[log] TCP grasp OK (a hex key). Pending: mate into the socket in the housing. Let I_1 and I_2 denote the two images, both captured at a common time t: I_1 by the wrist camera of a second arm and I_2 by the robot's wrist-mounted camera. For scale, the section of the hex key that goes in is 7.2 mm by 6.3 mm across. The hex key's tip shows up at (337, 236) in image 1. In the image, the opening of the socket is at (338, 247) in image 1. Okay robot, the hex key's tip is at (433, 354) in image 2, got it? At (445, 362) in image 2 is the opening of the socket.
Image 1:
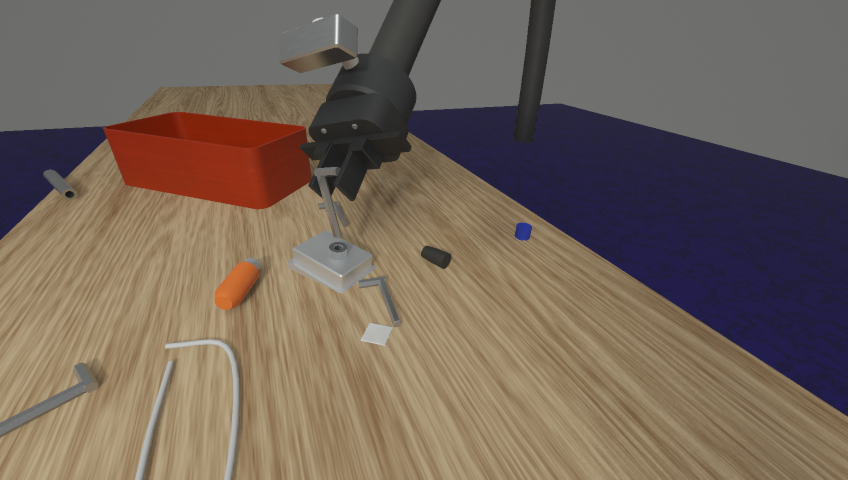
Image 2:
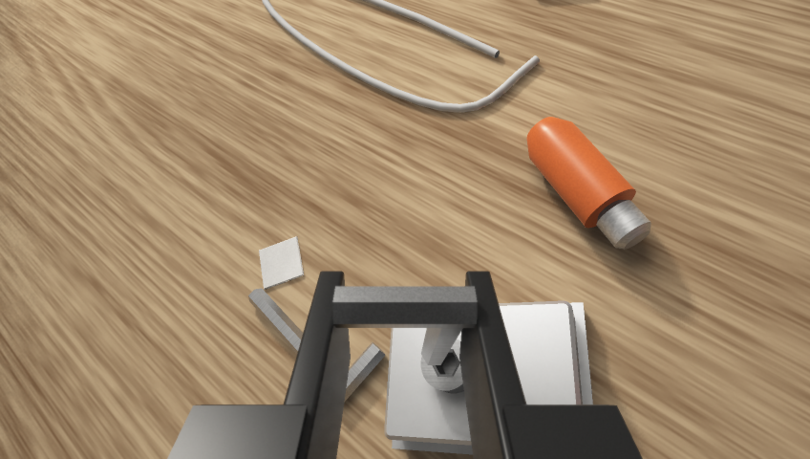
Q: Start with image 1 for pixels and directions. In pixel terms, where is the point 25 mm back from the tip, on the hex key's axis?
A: (330, 209)
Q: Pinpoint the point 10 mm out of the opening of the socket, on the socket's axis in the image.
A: (338, 237)
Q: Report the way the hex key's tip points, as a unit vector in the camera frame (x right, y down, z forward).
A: [0.17, 0.92, 0.37]
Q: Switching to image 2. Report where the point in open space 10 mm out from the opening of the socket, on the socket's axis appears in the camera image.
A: (435, 357)
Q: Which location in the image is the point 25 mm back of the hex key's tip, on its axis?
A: (439, 338)
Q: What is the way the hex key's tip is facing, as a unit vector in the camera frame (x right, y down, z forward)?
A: [0.00, 0.39, 0.92]
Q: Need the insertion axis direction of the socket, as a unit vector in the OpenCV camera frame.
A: [0.36, 0.39, 0.85]
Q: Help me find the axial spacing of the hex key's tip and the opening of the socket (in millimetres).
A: 11.5
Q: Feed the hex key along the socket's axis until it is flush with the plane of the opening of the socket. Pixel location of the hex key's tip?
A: (445, 360)
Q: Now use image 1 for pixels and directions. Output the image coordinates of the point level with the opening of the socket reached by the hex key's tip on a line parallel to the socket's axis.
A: (337, 247)
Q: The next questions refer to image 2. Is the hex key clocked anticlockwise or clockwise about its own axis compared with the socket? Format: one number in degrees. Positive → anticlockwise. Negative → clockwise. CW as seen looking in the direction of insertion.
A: 3
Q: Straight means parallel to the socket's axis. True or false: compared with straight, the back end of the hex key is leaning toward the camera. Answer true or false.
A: true
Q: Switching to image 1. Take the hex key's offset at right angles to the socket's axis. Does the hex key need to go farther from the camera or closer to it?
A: Farther from the camera, by 0.6 mm.
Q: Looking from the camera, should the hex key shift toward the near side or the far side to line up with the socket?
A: Far side
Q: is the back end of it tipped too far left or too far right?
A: left
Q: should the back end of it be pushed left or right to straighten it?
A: right
